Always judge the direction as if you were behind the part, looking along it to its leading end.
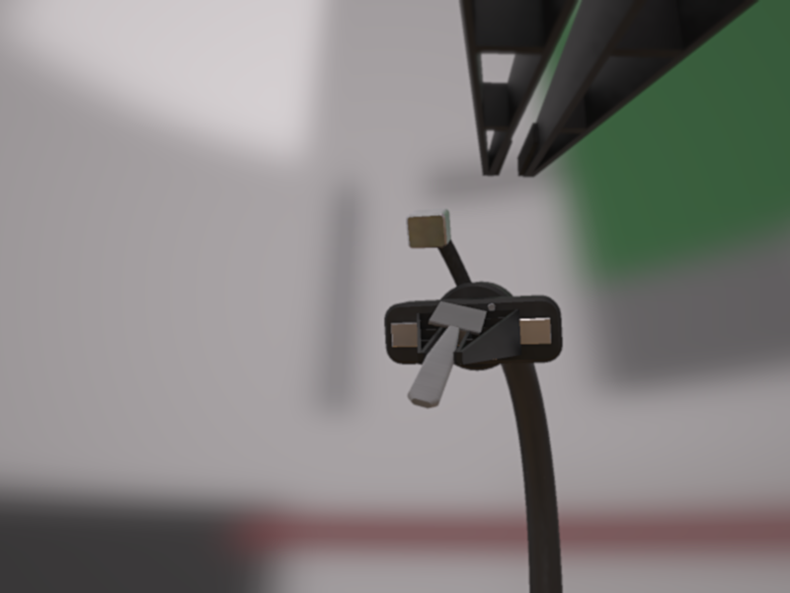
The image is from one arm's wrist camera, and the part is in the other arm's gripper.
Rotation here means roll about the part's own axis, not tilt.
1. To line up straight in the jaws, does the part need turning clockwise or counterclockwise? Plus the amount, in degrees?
Clockwise, 16°

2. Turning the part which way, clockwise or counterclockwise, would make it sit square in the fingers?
Clockwise
